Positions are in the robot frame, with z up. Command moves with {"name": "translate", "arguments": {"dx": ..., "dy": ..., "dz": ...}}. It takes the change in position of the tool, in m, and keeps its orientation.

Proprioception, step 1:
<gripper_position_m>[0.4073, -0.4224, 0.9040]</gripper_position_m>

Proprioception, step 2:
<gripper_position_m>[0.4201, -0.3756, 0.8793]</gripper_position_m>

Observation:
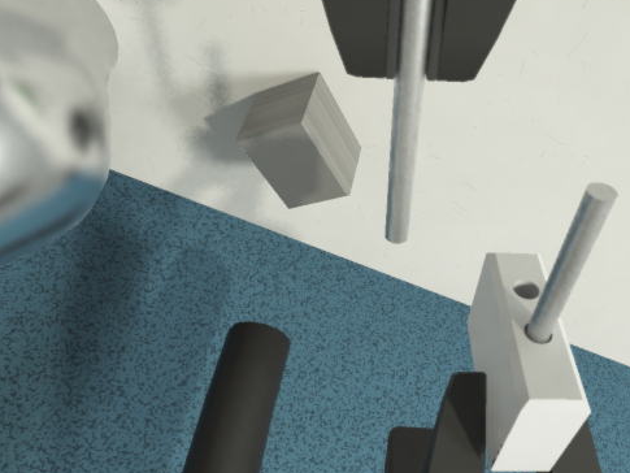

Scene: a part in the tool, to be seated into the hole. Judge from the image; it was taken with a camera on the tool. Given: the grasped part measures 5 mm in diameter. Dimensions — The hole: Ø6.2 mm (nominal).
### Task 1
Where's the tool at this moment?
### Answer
[0.4201, -0.3756, 0.8793]
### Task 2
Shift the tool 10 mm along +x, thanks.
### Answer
{"name": "translate", "arguments": {"dx": 0.0100, "dy": 0.0000, "dz": 0.0000}}
